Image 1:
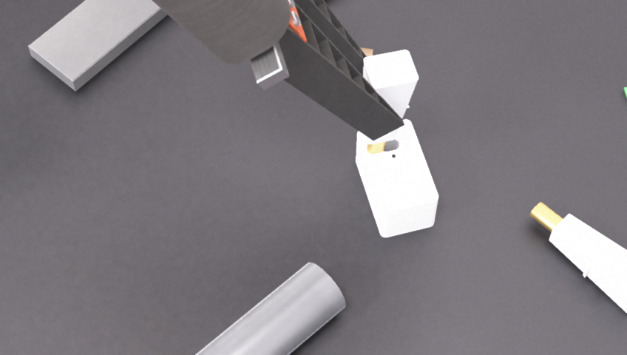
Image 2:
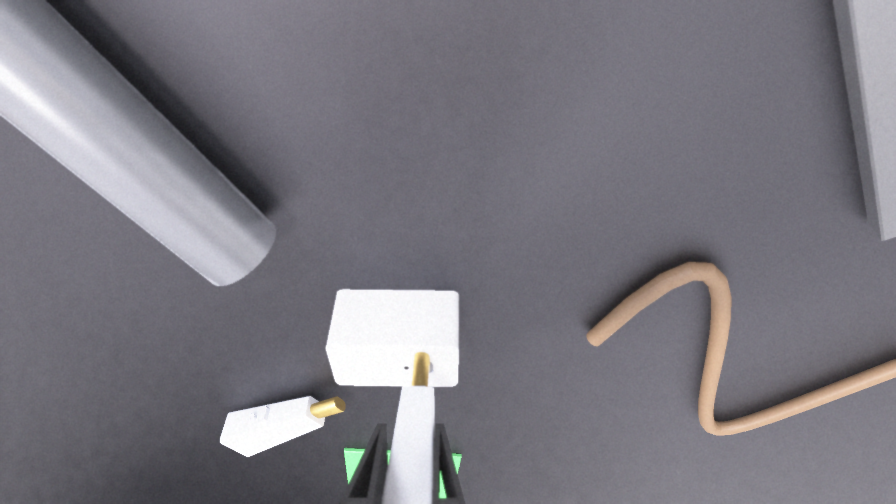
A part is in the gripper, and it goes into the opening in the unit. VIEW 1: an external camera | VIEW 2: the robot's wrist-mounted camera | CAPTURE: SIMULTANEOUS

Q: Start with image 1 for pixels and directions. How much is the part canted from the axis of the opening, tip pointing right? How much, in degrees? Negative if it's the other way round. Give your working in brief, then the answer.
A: Tip at (375, 148)
50 mm back along its center line: (387, 84)
If it were straight, that would be at (380, 83)
The difference has a component of 7.8 px right
At about 2.48 px/mm, that's 7.8 / 2.48 = 3.1 mm
Its back end leans asin(3.1 / 50) = 4° that way, so its tip points left
So: -4
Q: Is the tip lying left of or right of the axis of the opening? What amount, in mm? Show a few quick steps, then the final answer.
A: Tip at (375, 148), opening at (389, 145)
Gap along the axis ≈ 0.4 mm
Pushed straight in, it lands at (375, 149)
Its miss has a component of 14.1 px left
Scale that way ≈ 2.28 px/mm
Offset = 14.1 / 2.28 = 6.2 mm
So: 6.2 mm left
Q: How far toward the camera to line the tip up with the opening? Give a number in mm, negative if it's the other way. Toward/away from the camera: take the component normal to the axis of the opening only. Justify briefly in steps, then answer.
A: Image 1: tip at (375, 148), opening at (389, 145)
Image 2: tip at (421, 357), opening at (424, 367)
Let g be the gap along the axis, d the offset away from image 1's camera, and s the offset to the right in image 1
s ≈ -6.2 mm
In image 1 it looks -2.3 mm out along the axis: 0.54 g + 0.84 d + 0.01 s = -2.3
In image 2 it looks -3.2 mm out along the axis: 0.85 g + 0.16 d + 0.5 s = -3.2
Solving: g = 0.4 mm, d = -2.9 mm
So: -2.9
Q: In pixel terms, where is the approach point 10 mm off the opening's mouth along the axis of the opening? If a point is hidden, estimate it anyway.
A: (390, 132)
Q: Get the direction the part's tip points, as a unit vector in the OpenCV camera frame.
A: [-0.06, 0.50, 0.86]
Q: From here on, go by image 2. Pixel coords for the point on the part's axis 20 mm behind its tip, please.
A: (417, 415)
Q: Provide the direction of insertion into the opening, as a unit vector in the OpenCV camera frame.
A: [0.02, -0.72, 0.69]
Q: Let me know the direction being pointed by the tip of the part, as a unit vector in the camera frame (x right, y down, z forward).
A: [0.04, -0.76, 0.65]
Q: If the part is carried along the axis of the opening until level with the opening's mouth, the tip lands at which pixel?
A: (422, 356)
